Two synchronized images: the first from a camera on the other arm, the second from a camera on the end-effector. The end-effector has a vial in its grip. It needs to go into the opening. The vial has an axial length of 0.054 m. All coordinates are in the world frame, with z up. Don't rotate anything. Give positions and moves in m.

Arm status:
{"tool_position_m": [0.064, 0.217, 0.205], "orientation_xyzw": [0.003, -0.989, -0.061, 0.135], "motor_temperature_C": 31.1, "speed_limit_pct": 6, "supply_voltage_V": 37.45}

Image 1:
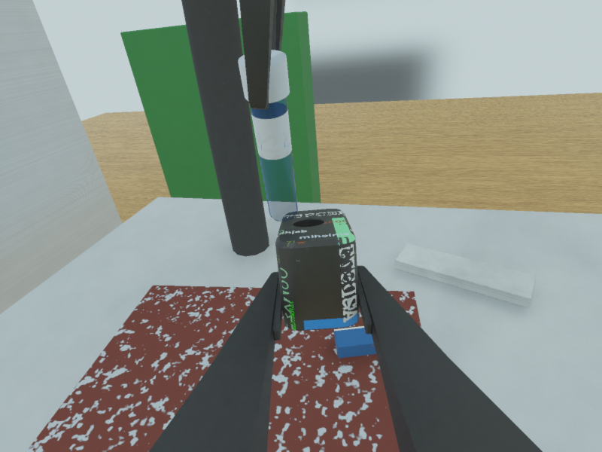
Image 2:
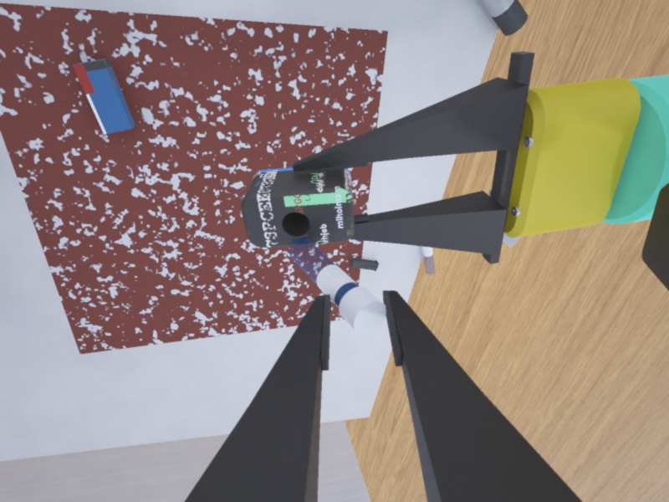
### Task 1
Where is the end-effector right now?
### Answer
[0.064, 0.217, 0.205]
